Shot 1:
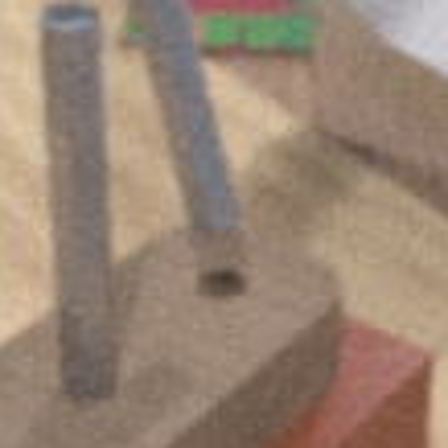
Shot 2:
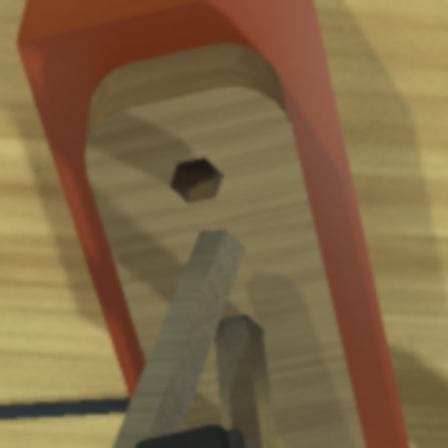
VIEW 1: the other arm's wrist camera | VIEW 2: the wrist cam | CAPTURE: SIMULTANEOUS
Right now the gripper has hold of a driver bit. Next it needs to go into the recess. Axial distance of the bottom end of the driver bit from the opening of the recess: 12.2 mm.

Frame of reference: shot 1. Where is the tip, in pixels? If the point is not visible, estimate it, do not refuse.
(217, 225)
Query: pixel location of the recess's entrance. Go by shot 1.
(222, 284)
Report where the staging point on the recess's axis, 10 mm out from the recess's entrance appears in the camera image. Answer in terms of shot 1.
(222, 223)
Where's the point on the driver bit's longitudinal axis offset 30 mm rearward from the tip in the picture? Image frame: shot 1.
(161, 13)
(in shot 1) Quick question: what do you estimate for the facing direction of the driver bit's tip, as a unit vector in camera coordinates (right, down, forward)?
[0.23, 0.92, 0.33]
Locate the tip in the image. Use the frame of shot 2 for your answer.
(220, 247)
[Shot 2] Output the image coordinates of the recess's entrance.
(196, 180)
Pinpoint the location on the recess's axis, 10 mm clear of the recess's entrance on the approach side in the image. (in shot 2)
(199, 219)
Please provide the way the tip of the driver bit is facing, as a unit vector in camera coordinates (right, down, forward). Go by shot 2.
[0.31, -0.44, 0.85]
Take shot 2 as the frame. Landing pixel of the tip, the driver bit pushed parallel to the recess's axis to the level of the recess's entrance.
(215, 199)
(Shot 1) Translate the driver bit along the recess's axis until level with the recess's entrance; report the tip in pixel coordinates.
(217, 301)
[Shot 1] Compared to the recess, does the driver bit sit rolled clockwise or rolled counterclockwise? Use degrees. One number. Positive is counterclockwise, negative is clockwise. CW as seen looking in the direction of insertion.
3
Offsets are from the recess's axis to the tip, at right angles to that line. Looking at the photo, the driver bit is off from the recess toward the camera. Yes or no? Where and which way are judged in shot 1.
Yes
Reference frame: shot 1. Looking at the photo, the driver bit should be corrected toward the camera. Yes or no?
No
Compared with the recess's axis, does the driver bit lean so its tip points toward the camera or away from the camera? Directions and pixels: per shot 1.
toward
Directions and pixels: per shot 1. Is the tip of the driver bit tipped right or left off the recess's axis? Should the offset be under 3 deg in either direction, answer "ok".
right
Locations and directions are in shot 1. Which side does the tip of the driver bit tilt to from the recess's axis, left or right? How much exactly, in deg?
right, 13 deg
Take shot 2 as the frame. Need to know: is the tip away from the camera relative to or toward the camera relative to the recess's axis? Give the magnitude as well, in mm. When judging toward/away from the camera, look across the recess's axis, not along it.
away, 3.3 mm
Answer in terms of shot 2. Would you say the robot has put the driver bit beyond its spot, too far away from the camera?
Yes
